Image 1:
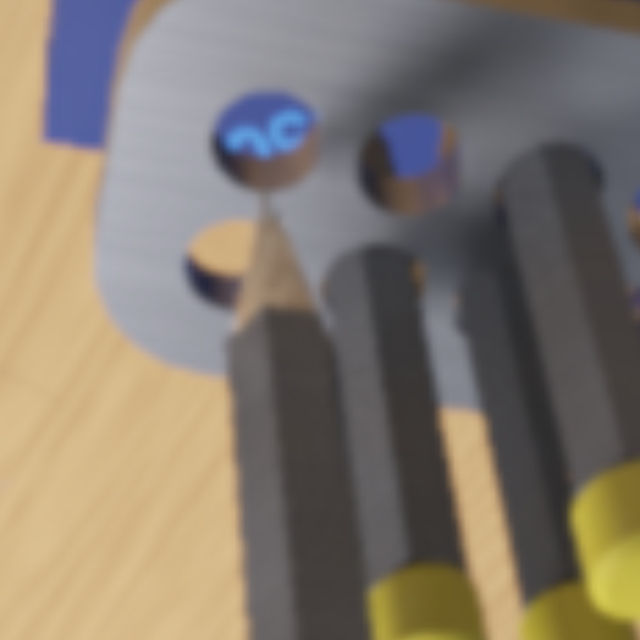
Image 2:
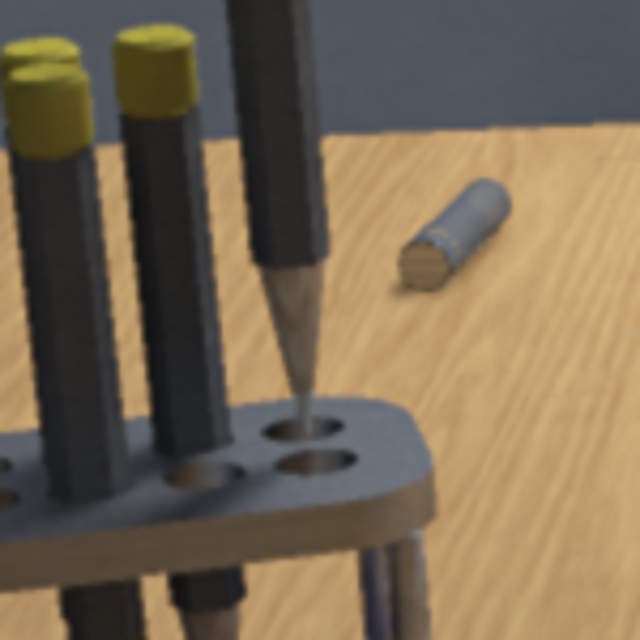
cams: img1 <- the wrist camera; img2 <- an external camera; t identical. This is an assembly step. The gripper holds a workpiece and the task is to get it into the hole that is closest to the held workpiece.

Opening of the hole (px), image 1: (267, 142)
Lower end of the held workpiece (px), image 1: (265, 195)
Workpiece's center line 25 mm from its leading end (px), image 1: (283, 365)
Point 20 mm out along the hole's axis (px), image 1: (281, 273)
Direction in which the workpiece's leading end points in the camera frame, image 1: [-0.08, -0.79, 0.61]
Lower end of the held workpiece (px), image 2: (306, 433)
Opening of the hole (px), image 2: (316, 462)
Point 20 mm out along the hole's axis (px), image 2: (302, 308)
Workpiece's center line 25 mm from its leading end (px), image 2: (289, 241)
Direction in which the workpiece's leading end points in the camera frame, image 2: [0.09, 0.92, 0.38]
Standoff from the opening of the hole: 2.7 mm
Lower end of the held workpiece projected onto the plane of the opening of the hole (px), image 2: (308, 453)
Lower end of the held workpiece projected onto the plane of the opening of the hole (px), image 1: (263, 178)

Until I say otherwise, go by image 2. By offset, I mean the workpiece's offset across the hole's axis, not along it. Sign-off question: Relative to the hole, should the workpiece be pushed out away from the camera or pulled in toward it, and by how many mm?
In toward the camera, 3.7 mm

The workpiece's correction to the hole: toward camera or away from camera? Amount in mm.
Toward camera, 3.7 mm.

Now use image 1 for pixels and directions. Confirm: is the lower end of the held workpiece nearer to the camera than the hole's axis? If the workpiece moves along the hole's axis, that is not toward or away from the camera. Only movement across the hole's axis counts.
No
